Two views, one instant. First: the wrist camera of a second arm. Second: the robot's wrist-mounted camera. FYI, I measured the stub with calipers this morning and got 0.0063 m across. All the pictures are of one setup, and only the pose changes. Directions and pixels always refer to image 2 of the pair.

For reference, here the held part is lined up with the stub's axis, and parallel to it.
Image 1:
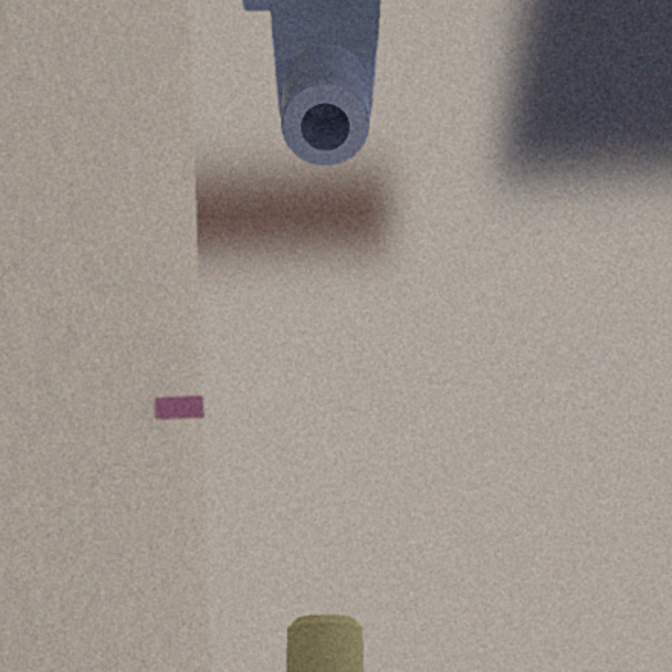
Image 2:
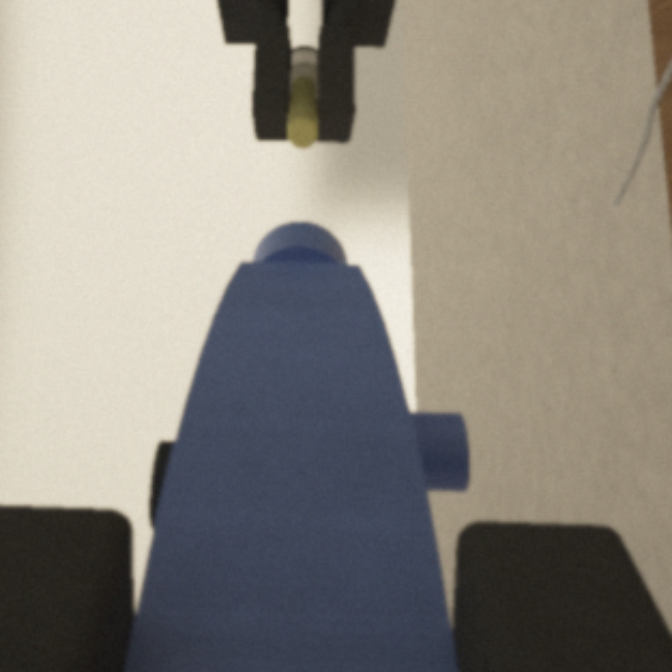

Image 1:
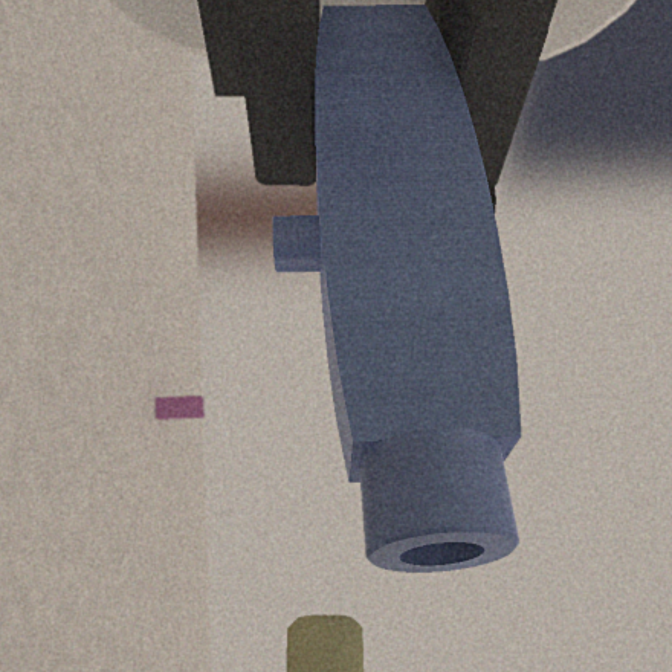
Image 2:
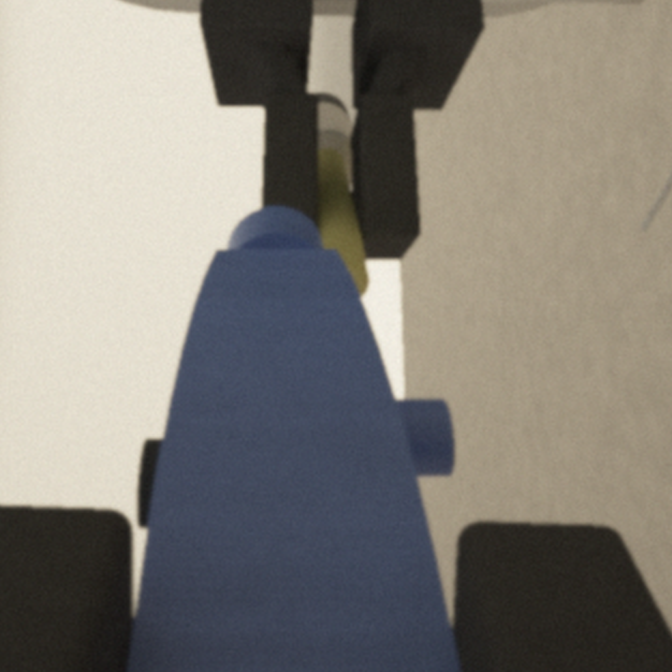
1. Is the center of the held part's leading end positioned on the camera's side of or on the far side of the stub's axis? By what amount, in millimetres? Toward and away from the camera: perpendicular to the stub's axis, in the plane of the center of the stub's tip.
Camera's side, 6.6 mm

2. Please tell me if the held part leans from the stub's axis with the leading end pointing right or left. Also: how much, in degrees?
Left, 2°

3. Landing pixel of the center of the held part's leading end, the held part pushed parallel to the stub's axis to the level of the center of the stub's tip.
(275, 238)

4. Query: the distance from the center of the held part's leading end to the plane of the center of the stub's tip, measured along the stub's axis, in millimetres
3.9 mm

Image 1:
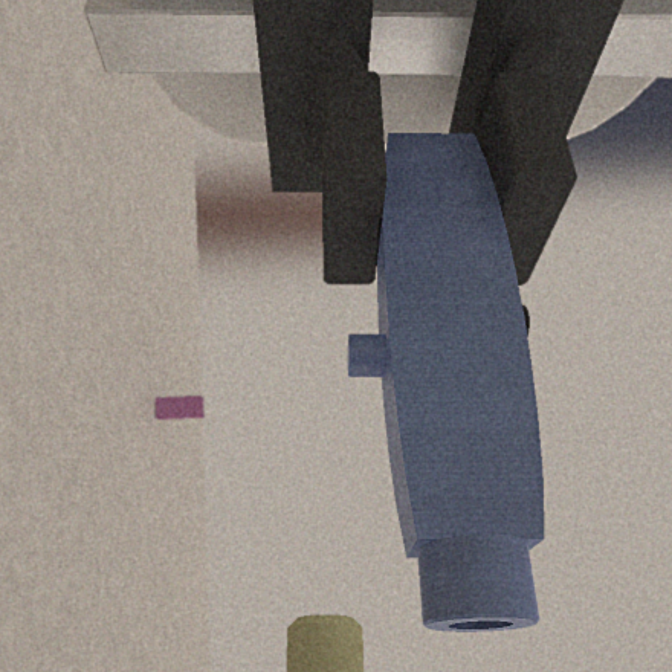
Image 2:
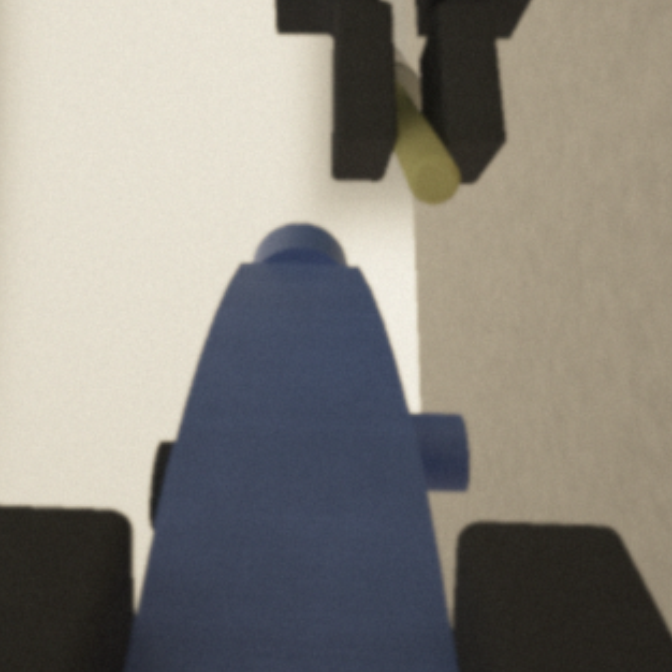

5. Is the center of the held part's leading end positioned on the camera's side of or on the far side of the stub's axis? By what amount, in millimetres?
Far side, 6.9 mm

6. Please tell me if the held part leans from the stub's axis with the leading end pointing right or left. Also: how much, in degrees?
0°

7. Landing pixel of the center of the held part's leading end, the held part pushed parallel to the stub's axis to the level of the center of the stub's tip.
(299, 264)

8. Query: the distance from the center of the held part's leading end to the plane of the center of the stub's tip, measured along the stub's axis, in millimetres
0.8 mm

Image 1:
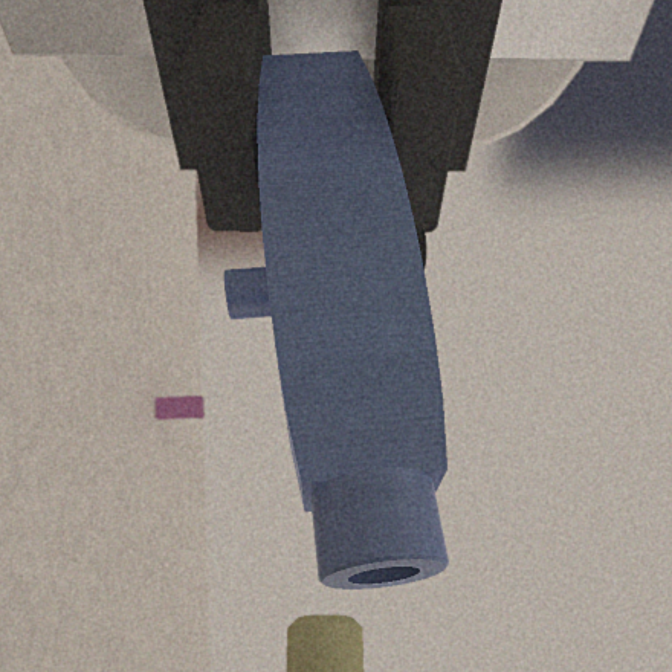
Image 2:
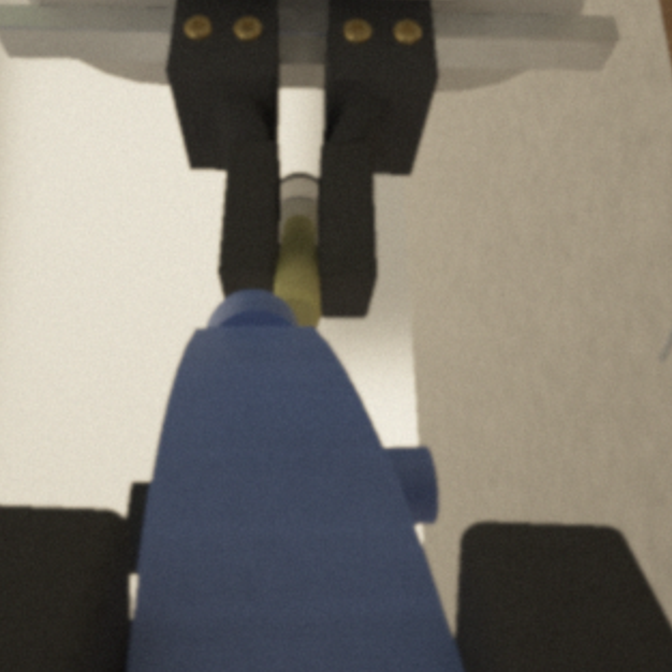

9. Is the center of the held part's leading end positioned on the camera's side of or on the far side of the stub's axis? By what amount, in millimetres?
Far side, 1.9 mm

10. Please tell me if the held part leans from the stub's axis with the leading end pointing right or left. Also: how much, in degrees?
Left, 6°

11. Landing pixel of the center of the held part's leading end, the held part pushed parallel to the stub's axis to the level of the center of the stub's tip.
(254, 326)

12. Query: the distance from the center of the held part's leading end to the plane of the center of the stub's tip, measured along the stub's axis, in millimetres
3.9 mm

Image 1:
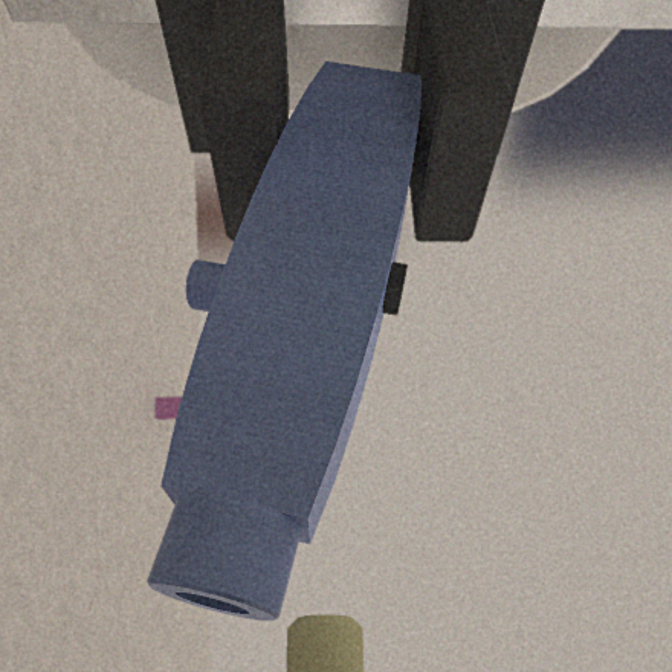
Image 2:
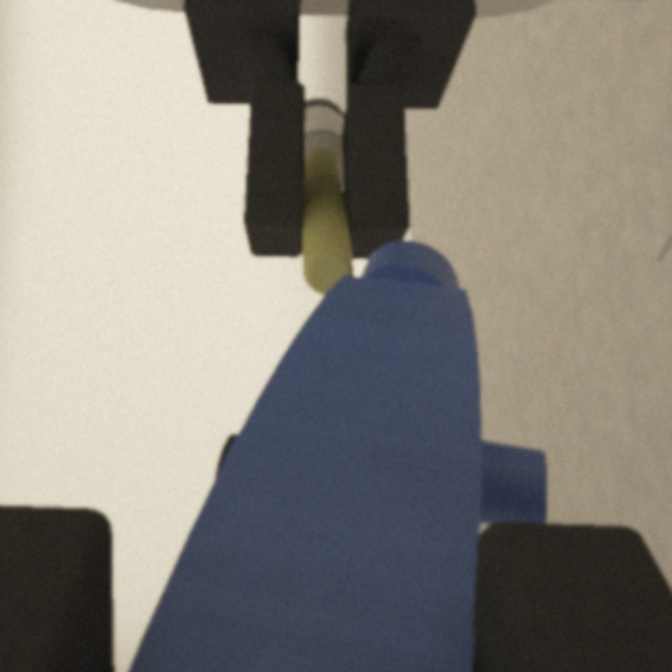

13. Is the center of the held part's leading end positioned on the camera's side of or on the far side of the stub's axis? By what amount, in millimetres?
Far side, 2.9 mm

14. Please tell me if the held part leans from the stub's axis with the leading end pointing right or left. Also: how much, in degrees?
Right, 13°

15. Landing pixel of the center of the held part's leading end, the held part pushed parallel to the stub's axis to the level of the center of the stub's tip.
(408, 282)

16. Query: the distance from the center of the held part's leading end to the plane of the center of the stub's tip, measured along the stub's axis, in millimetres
1.4 mm

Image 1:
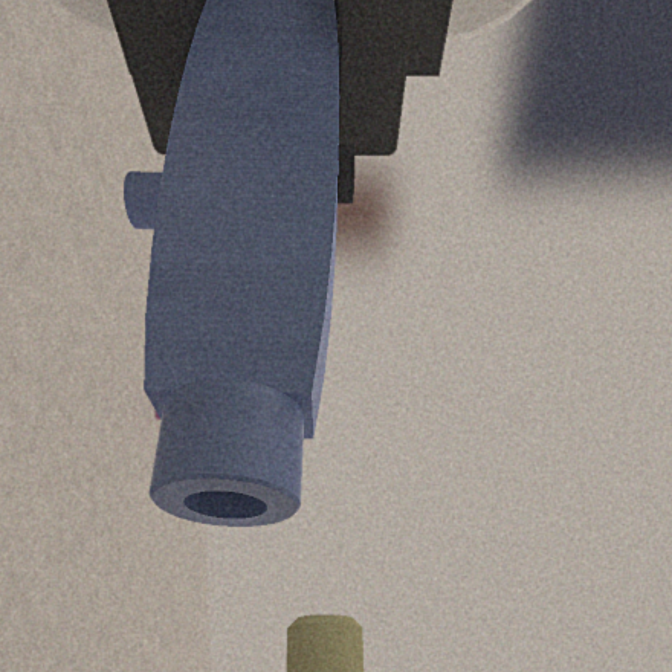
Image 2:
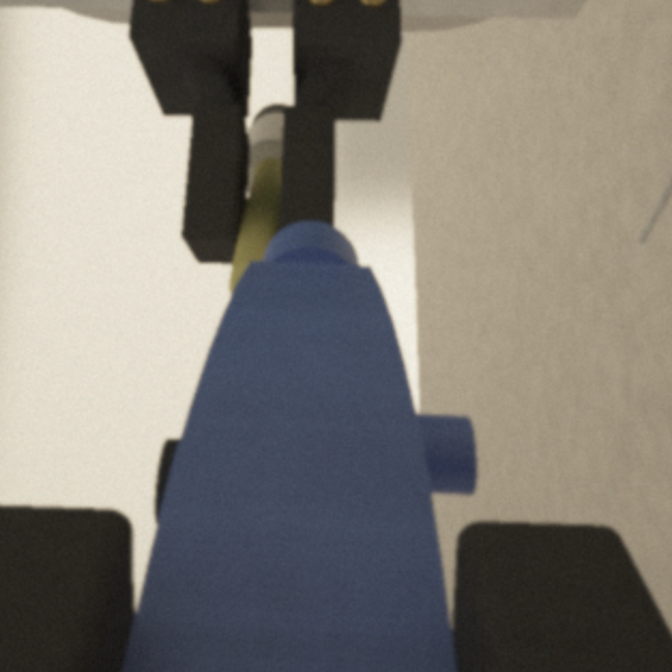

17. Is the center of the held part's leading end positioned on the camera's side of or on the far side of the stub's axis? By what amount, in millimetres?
Camera's side, 7.2 mm

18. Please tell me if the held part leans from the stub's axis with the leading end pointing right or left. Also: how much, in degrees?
Right, 1°

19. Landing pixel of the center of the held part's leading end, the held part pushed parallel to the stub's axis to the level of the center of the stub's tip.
(311, 241)

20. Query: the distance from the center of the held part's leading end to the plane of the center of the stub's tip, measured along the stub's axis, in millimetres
7.7 mm
